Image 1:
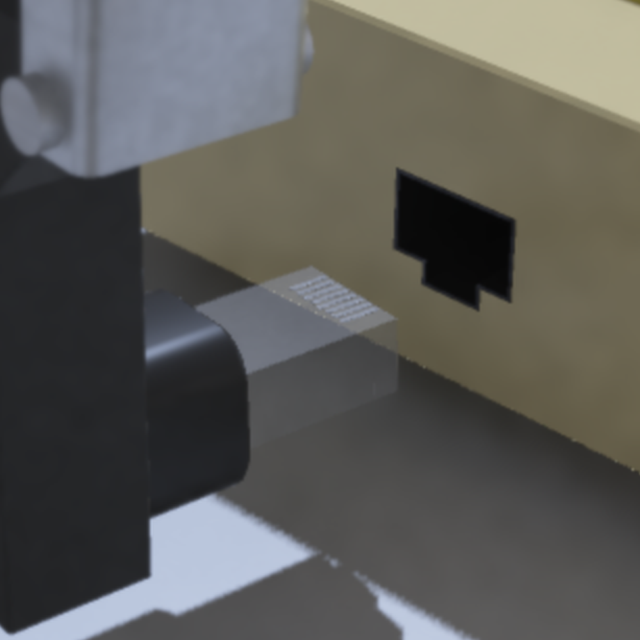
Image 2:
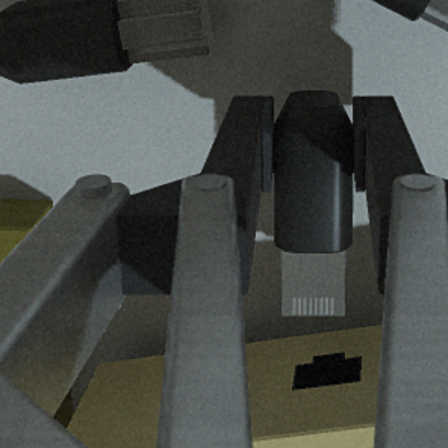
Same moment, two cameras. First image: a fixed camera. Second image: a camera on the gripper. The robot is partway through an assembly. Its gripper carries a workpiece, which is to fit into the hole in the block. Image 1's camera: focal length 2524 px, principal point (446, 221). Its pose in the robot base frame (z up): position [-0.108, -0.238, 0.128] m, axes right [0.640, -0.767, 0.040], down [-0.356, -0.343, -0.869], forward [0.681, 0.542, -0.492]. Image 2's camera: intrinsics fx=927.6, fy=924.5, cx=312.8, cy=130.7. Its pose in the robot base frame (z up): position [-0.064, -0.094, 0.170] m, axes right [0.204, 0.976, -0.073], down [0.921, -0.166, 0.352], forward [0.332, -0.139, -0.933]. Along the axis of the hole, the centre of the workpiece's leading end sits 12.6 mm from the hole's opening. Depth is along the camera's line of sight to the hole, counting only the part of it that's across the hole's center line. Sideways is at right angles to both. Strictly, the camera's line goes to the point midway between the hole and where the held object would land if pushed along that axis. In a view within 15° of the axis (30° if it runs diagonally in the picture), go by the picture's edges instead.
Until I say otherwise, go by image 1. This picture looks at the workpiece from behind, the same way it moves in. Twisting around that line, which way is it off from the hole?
Counterclockwise.
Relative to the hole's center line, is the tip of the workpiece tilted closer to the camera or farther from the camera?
Closer
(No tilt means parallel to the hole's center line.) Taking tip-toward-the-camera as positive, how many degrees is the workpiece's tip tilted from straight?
8 degrees
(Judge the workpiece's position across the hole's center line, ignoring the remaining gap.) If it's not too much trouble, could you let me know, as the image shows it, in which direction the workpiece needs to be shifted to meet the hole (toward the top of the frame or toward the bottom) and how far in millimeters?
Toward the top of the frame, 2.6 mm
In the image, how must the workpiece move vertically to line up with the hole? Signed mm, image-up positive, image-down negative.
+2.6 mm
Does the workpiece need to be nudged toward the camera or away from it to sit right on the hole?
Toward it
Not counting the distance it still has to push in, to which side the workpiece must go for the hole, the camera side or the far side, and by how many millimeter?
To the camera side, 2.0 mm.
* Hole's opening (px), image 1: (453, 234)
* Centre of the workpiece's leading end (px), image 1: (356, 326)
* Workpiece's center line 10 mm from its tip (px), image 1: (254, 364)
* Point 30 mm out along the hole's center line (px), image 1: (201, 376)
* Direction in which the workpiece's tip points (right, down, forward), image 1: [0.78, -0.27, 0.56]
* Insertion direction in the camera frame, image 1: [0.64, -0.36, 0.68]
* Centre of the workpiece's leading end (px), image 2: (313, 307)
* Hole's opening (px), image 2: (327, 373)
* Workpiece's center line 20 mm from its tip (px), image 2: (313, 211)
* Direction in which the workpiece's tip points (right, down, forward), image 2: [0.00, 0.93, 0.36]
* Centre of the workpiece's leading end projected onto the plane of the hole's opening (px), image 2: (326, 363)
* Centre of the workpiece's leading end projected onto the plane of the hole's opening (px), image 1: (454, 269)
